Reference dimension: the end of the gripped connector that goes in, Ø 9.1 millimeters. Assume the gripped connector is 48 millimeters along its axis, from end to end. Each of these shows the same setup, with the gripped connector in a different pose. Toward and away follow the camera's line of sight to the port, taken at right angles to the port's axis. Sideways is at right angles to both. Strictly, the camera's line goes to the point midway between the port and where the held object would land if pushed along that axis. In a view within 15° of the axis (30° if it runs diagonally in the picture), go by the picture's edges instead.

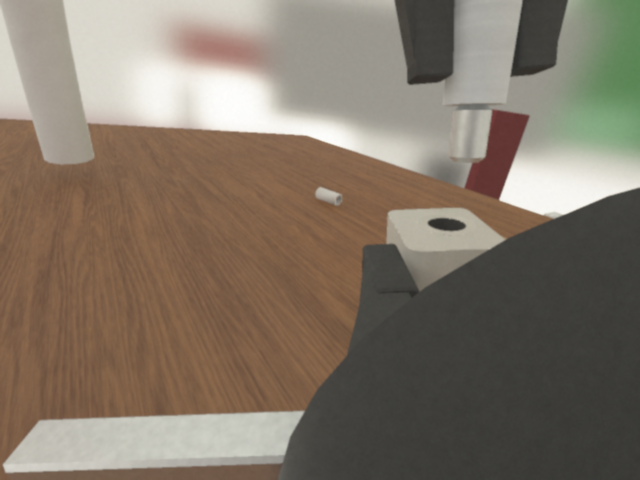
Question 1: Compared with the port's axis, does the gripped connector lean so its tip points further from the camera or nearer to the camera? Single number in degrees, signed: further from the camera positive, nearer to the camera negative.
-6
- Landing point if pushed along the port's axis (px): (458, 215)

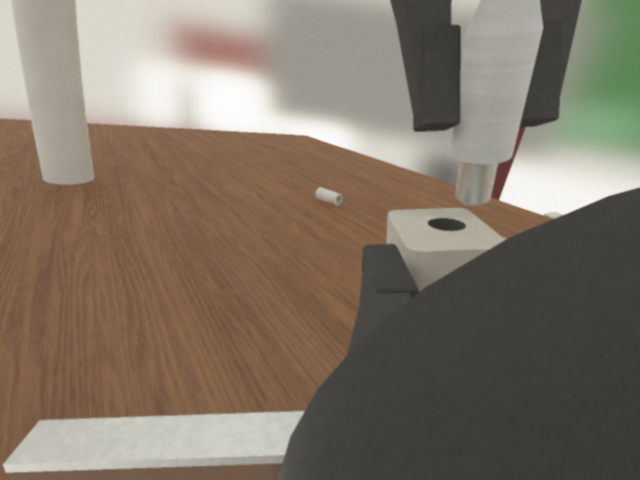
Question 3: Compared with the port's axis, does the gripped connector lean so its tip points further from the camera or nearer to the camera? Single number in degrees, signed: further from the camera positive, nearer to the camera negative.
12
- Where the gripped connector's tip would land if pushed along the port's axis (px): (469, 213)

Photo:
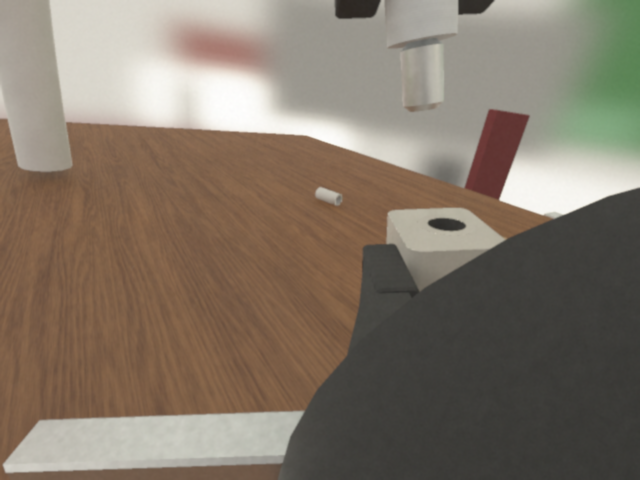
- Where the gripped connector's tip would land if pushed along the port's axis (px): (413, 224)

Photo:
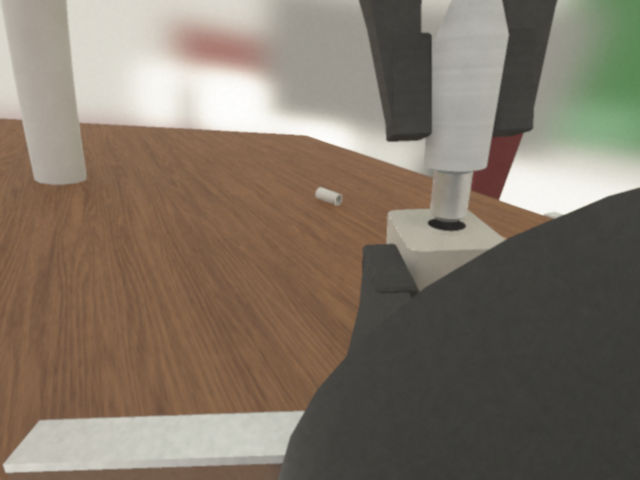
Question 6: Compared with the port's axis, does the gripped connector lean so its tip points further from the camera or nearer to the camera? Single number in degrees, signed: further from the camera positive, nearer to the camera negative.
0
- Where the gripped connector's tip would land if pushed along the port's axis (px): (446, 224)

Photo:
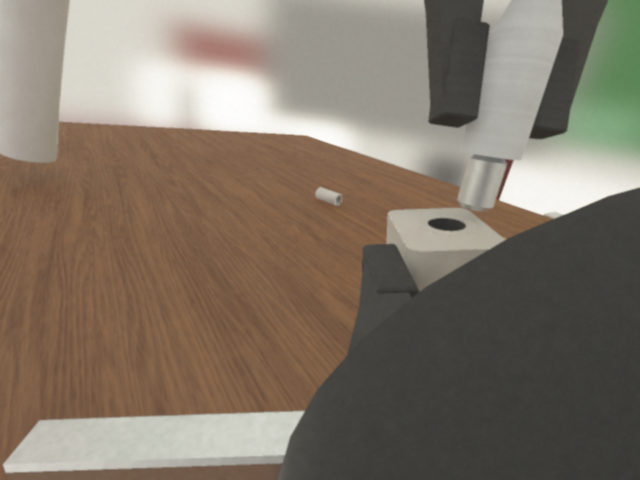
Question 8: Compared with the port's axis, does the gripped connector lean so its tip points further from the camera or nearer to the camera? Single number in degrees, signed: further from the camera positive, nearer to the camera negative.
-8
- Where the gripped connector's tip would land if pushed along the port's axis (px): (471, 219)

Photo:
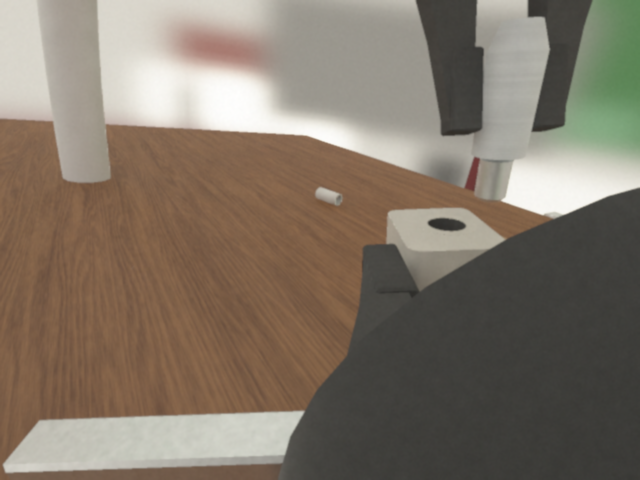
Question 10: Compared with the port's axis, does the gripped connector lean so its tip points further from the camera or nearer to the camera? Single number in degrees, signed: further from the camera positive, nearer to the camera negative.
1
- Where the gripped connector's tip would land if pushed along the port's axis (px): (488, 200)

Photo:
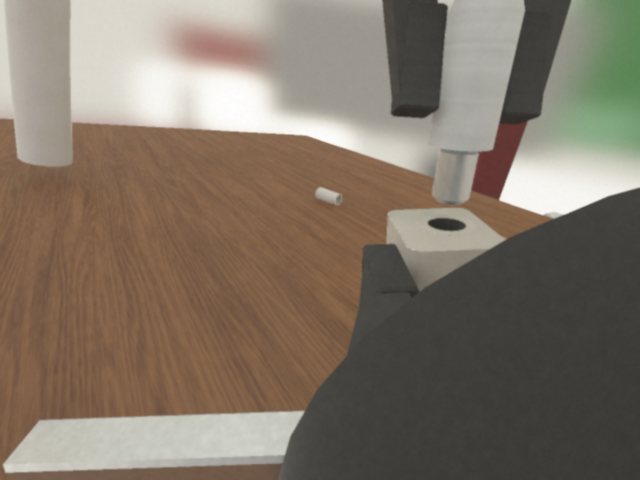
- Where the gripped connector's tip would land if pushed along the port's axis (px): (446, 224)

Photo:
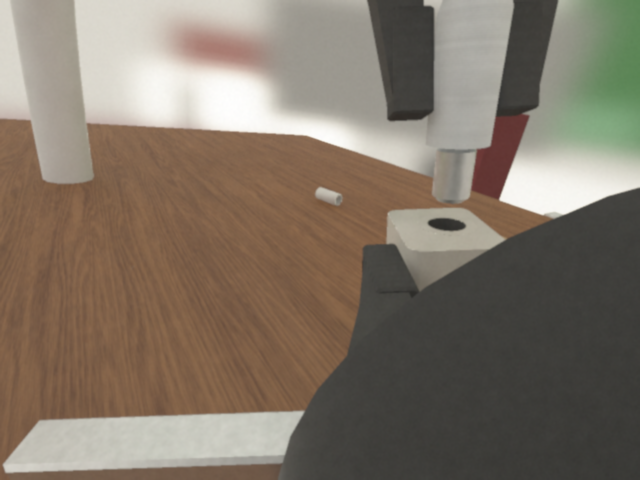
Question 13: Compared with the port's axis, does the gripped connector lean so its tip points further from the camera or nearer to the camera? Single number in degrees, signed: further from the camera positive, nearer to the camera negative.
0
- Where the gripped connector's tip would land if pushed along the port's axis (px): (446, 224)
